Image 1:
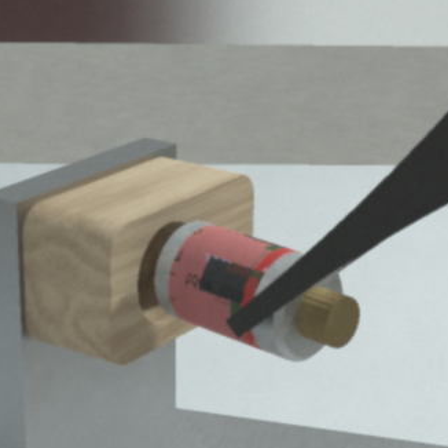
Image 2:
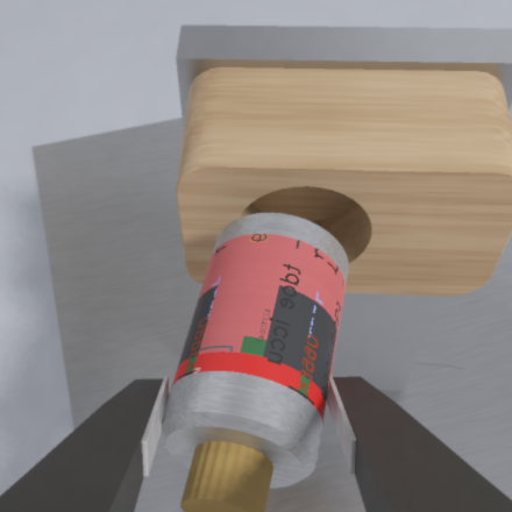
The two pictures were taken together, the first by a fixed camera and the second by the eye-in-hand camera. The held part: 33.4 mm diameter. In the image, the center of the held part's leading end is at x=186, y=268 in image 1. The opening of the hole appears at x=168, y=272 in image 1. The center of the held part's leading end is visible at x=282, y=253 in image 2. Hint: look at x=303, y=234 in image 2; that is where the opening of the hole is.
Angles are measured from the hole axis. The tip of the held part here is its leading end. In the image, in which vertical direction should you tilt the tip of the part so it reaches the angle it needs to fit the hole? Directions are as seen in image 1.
Down
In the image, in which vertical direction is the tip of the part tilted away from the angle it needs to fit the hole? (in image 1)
Up
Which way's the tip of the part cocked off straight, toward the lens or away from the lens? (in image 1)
Away
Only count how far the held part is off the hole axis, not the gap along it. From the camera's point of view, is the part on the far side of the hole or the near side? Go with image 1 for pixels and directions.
The near side
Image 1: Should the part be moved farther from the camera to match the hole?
Yes
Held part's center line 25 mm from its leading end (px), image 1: x=241, y=287
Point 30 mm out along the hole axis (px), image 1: x=242, y=291
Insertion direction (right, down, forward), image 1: [-0.83, -0.24, 0.50]
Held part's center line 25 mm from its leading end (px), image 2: x=262, y=336
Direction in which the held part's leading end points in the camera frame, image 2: [0.22, -0.81, 0.54]
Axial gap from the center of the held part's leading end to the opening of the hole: 11.1 mm
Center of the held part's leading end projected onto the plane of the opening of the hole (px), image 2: x=282, y=219
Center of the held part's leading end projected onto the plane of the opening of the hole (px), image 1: x=159, y=261
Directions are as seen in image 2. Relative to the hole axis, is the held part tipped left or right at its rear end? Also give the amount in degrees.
9° left
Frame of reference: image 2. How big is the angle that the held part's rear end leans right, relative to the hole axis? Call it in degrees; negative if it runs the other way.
-9
